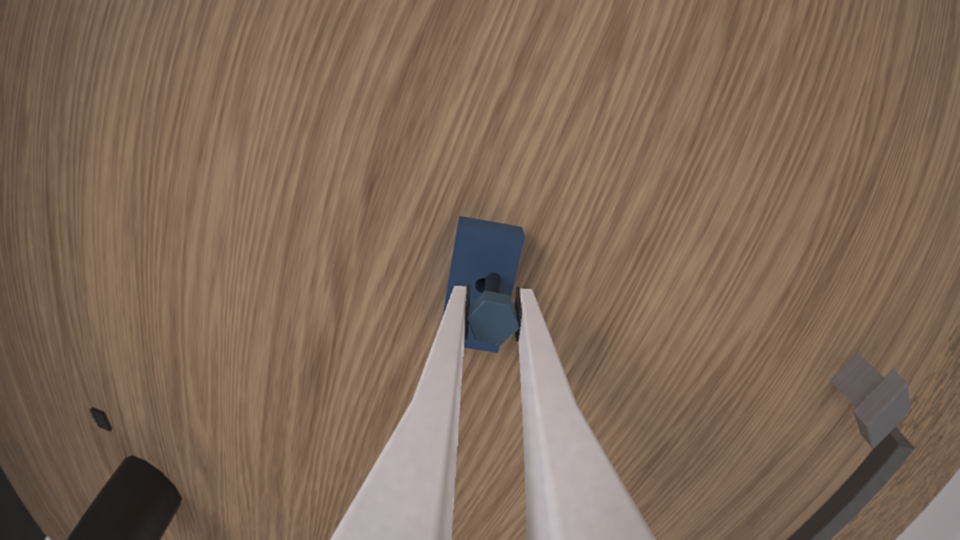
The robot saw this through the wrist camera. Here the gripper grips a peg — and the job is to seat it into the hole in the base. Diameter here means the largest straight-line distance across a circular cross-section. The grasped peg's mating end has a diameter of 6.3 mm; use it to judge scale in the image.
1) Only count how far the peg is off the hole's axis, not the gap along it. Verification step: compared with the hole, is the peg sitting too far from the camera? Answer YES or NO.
NO
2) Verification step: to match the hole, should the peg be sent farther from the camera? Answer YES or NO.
YES
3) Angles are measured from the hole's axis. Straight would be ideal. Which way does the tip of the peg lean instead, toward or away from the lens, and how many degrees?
Away from the lens, 2°
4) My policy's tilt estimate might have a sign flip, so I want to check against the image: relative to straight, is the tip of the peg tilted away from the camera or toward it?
The tip is tilted away from the camera.
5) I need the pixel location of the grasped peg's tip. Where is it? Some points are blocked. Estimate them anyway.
[493, 279]
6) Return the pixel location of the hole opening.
[484, 286]
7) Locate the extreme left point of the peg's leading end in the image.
[486, 279]
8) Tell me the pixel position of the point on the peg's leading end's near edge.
[493, 273]
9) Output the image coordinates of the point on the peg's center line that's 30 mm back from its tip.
[493, 314]
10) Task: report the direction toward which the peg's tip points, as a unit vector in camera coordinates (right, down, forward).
[0.04, -0.35, 0.93]
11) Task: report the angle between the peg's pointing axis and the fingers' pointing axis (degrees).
12 degrees
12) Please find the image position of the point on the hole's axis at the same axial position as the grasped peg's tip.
[483, 287]
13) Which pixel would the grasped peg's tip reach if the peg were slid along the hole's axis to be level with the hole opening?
[493, 278]
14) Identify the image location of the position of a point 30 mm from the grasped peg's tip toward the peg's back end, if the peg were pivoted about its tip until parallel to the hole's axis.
[495, 316]
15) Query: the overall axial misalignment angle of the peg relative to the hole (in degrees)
2 degrees
